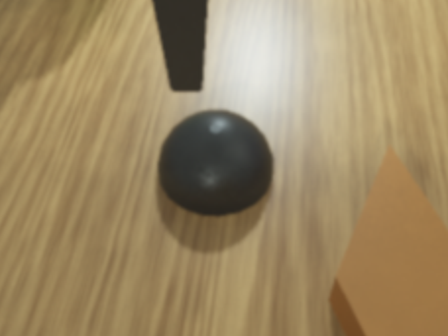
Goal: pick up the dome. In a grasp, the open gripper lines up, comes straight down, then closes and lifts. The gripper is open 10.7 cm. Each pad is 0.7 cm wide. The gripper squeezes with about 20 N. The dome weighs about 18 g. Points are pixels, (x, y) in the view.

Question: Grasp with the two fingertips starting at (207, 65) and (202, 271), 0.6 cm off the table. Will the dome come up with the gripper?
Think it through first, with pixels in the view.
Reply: Way in: clear.
The fingers overlap it by 1.8 cm from their tips.
Width at the pads: 4.6 cm
Once gripped, the pads press on it about 15° from head-on.
Weight: about 18 g
Center of mass: (215, 153), 0.4 cm horizontally from the middle of where it's gripped
The pads can hold that.
Answer: Yes.
